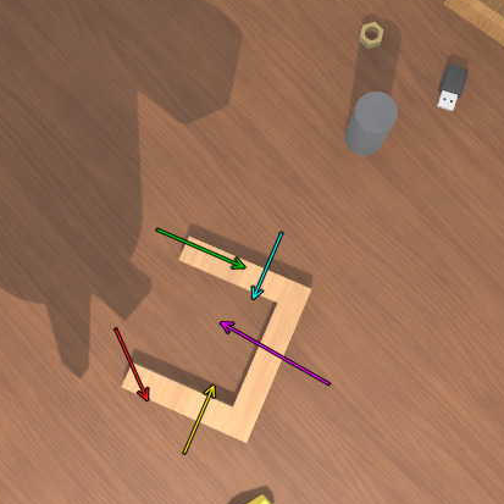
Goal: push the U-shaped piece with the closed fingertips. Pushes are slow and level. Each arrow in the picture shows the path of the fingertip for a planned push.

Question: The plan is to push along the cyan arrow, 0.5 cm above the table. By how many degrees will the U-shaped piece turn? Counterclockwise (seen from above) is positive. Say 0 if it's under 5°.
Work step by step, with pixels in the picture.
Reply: The push goes from (281, 233) to (253, 297).
In the picture, it goes mostly down.
The center of mass is at (232, 344).
The push's line passes through the center of mass.
Pushing down, through the center of mass, slides it with almost no turn.
Answer: 0
